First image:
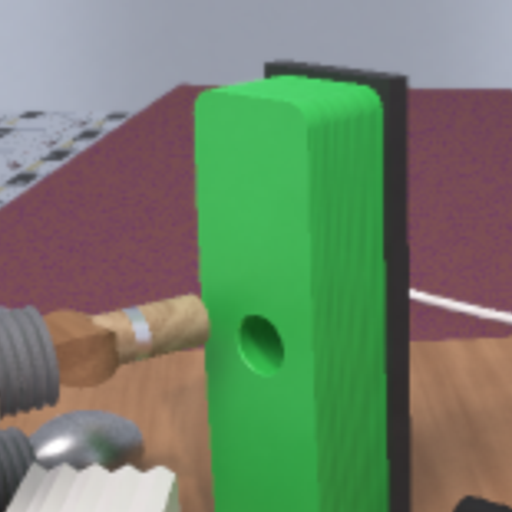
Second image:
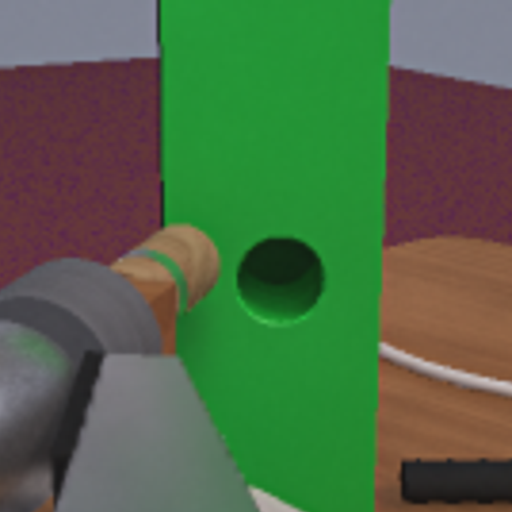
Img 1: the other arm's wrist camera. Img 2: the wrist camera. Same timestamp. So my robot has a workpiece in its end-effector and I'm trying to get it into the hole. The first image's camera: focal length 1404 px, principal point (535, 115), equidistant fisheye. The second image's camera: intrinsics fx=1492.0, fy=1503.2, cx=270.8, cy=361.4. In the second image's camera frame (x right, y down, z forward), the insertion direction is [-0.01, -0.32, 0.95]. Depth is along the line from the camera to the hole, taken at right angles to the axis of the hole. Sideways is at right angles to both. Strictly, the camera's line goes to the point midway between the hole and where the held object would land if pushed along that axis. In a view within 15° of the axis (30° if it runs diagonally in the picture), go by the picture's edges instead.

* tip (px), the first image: (198, 319)
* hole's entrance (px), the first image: (259, 345)
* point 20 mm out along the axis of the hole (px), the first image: (186, 374)
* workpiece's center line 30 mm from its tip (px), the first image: (57, 352)
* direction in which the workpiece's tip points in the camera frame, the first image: [0.76, -0.14, 0.63]
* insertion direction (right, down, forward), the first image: [0.53, -0.15, 0.83]
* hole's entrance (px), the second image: (280, 281)
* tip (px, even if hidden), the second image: (184, 261)
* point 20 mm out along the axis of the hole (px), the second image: (283, 324)
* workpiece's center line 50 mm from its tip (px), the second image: (16, 394)
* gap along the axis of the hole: 3.9 mm
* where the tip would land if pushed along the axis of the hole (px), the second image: (185, 254)
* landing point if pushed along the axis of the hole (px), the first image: (212, 314)
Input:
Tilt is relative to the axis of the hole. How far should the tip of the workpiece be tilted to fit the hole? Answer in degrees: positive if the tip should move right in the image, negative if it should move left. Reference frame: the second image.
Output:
-17°
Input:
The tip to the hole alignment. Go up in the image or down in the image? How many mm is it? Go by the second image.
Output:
down, 3.7 mm
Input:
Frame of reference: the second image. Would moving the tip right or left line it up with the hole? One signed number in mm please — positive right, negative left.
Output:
12.7
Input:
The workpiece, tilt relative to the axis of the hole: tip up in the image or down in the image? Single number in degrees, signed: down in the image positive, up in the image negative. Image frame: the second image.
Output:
-1
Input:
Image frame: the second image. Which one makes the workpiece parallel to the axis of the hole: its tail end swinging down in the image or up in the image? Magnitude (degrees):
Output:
up, 1°
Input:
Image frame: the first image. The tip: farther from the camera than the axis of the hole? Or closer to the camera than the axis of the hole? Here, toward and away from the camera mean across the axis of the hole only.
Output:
farther
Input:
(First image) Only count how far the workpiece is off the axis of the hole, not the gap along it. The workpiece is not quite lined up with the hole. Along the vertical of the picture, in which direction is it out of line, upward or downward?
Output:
Upward
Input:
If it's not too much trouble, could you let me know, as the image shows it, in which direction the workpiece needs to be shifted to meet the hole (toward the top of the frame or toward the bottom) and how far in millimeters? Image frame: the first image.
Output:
Toward the bottom of the frame, 9.0 mm
